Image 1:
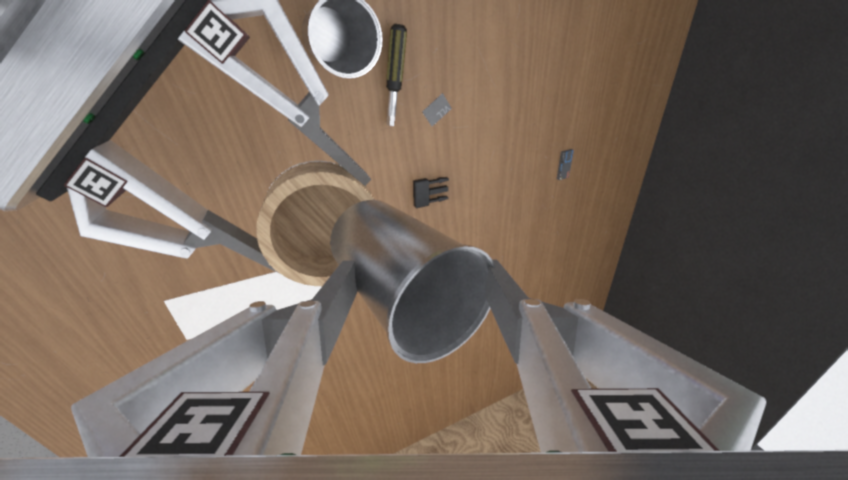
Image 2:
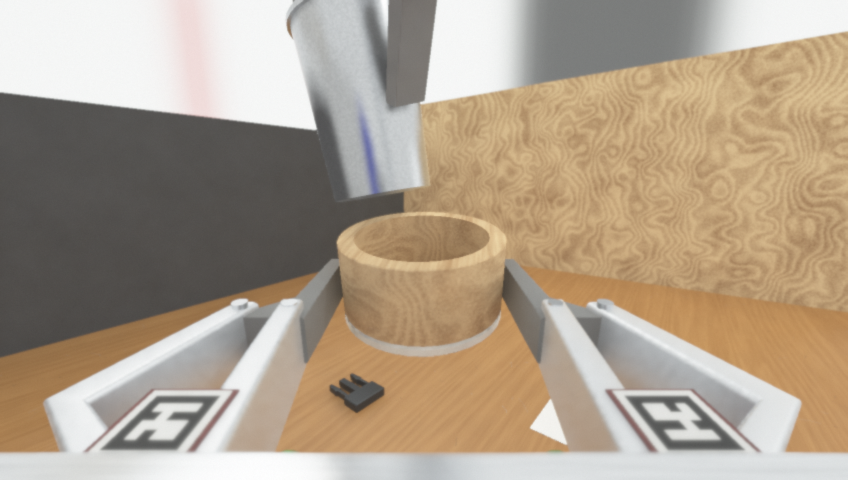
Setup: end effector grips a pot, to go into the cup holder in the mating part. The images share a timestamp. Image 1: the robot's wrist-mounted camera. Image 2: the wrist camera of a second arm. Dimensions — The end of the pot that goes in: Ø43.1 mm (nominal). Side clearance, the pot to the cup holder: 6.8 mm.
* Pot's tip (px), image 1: (367, 237)
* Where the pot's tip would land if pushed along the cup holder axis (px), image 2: (385, 223)
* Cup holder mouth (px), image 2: (421, 234)
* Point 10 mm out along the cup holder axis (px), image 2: (421, 211)
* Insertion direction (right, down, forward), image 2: [0.01, 0.93, 0.36]
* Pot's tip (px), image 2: (383, 193)
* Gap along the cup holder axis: 14 mm
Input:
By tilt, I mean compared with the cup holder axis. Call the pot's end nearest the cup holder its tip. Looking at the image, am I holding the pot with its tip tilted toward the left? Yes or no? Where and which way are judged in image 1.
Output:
Yes
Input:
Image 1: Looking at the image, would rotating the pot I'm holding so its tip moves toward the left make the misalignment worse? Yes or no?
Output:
Yes
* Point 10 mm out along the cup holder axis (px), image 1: (324, 240)
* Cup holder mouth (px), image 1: (323, 233)
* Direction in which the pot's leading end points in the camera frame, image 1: [-0.55, -0.40, 0.74]
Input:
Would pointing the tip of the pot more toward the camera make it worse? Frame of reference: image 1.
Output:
Yes
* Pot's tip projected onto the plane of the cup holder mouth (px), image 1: (364, 228)
